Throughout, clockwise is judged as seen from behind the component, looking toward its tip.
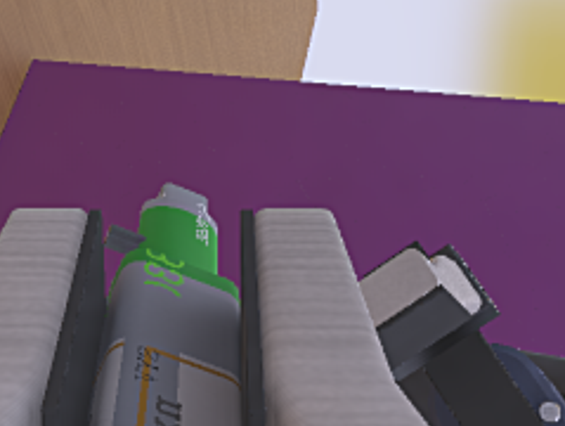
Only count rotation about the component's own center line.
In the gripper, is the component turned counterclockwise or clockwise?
clockwise
